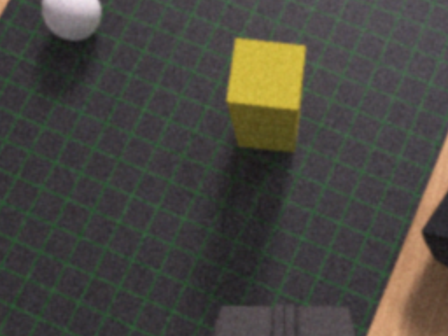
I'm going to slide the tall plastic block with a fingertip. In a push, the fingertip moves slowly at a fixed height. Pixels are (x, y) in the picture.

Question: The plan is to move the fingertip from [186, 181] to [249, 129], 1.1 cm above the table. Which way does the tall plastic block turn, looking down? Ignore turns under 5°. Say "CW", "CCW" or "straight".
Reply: straight
